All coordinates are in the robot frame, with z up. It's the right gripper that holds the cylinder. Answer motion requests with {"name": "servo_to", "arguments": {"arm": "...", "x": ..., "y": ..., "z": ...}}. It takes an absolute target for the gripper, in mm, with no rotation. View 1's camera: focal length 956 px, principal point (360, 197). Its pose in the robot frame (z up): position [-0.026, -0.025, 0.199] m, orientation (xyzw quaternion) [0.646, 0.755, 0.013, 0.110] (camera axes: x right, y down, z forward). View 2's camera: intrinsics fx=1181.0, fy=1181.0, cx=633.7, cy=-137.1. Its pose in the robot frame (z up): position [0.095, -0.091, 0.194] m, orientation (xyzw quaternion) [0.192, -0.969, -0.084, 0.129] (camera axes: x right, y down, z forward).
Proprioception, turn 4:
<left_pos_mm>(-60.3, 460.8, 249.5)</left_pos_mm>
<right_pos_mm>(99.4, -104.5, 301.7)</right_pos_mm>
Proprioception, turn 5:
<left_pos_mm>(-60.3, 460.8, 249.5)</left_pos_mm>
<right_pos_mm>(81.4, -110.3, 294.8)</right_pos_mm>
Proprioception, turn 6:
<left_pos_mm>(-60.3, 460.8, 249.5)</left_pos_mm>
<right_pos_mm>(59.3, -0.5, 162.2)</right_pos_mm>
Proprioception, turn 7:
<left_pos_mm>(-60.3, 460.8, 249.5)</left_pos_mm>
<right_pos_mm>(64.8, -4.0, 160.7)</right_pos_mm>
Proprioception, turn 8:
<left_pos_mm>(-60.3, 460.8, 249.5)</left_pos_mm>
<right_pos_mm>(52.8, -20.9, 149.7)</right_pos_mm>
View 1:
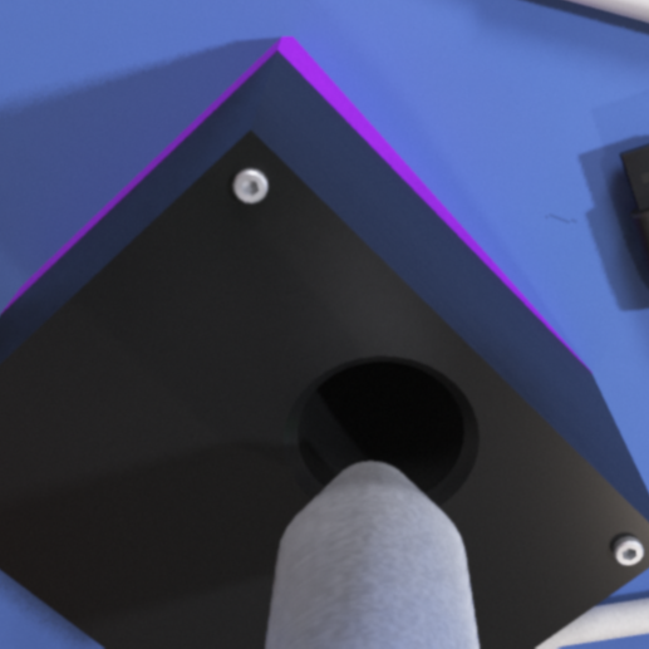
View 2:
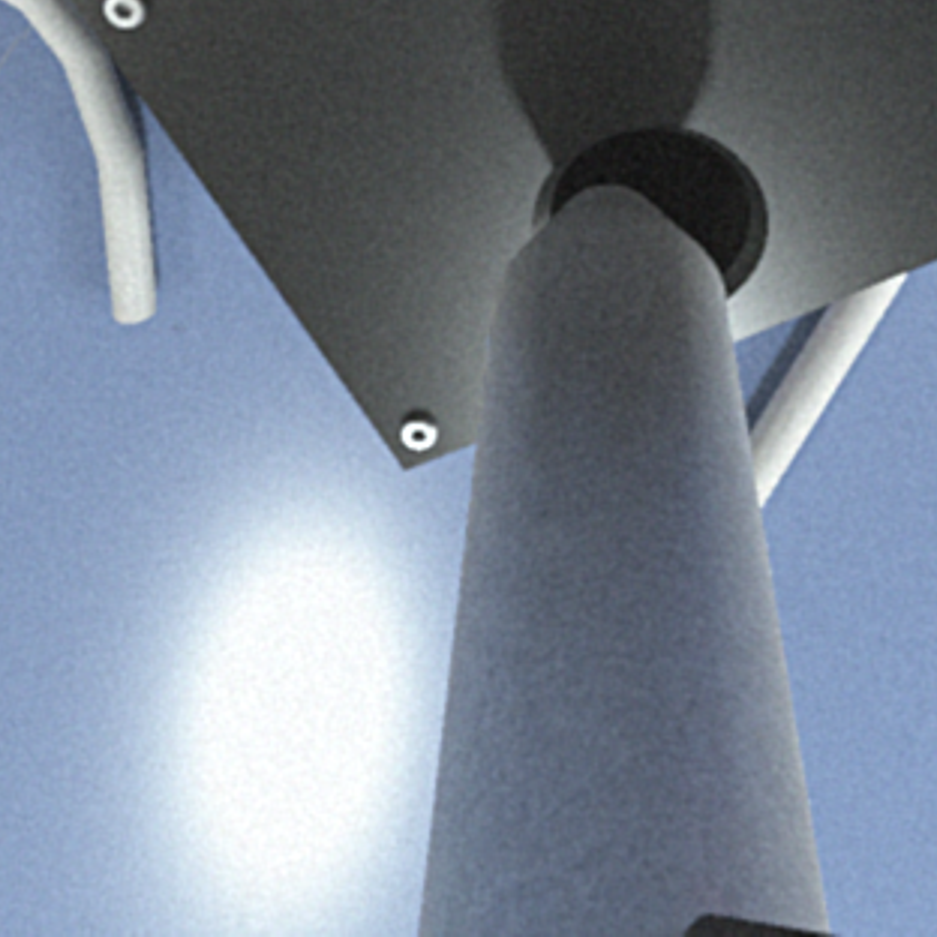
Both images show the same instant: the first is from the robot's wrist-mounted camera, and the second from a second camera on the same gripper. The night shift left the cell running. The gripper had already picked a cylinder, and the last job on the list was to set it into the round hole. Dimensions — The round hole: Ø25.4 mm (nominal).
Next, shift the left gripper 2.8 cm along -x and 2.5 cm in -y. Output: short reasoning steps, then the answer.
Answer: Now at (-60.3, 460.8, 249.5)
Move by (-28.0, -25.0, 0.0)
x: -60.3 - 28.0 = -88.3
y: 460.8 - 25.0 = 435.8
z: 249.5 + 0.0 = 249.5
Answer: {"name": "servo_to", "arguments": {"arm": "left", "x": -88.3, "y": 435.8, "z": 249.5}}
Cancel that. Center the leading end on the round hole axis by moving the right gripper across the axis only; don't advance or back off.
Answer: {"name": "servo_to", "arguments": {"arm": "right", "x": 46.8, "y": -19.9, "z": 150.5}}
